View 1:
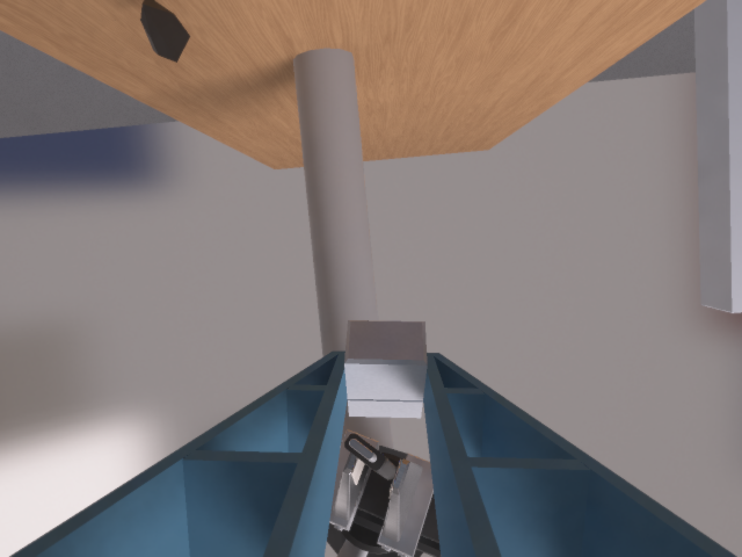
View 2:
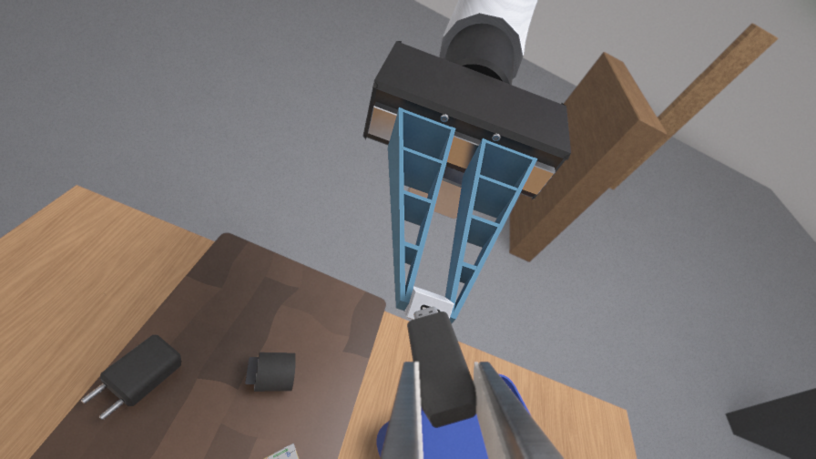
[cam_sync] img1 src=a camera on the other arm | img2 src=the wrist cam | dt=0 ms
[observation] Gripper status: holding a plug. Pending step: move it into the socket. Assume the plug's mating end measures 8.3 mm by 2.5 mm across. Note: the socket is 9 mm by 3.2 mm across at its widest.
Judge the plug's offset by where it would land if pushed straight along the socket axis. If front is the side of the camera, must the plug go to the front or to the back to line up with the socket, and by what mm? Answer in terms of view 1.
To the back, 2 mm.
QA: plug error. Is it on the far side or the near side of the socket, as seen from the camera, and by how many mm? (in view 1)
Near side, 2 mm
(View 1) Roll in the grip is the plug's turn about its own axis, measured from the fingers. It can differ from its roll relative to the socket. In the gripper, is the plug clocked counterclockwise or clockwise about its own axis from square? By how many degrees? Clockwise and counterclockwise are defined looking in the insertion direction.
counterclockwise, 15°
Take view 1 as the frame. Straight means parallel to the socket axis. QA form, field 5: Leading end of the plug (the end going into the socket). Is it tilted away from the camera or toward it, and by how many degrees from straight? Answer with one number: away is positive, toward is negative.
-18°
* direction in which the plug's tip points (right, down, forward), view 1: [-0.13, -0.42, -0.90]
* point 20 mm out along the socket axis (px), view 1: (384, 433)
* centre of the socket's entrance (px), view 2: (430, 310)
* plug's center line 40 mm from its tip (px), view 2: (447, 392)
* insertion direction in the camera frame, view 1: [-0.01, -0.68, -0.73]
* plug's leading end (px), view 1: (361, 449)
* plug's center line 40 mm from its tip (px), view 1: (378, 463)
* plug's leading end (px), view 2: (425, 311)
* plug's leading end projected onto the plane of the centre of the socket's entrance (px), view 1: (358, 403)
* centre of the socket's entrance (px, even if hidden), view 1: (385, 396)
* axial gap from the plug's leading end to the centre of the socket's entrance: 26 mm
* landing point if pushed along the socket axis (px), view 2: (417, 301)
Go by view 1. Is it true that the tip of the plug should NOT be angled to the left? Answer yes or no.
yes
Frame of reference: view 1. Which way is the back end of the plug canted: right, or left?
It's canted right.
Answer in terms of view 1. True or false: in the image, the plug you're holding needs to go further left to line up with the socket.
False
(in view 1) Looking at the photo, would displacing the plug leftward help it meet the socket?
No
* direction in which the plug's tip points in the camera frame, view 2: [-0.09, -0.28, 0.96]
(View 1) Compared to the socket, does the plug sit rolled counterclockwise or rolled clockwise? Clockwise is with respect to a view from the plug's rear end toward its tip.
counterclockwise
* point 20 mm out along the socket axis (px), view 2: (438, 320)
